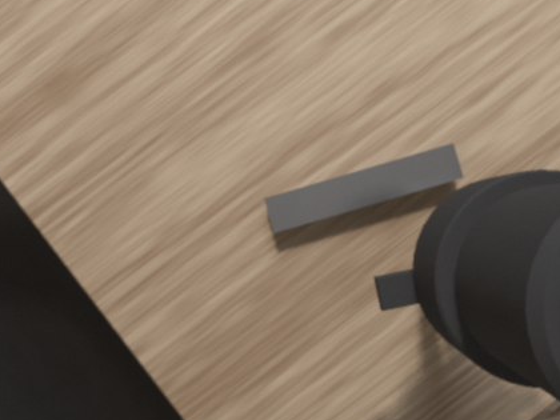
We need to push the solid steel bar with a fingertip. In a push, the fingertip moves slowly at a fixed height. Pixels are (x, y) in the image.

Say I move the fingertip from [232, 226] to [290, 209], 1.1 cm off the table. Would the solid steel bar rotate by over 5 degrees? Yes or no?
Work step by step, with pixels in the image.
In the image, it goes mostly right.
The center of mass is at [361, 188].
The push's line passes through the center of mass.
Pushing right, through the center of mass, slides it with almost no turn.
Answer: No
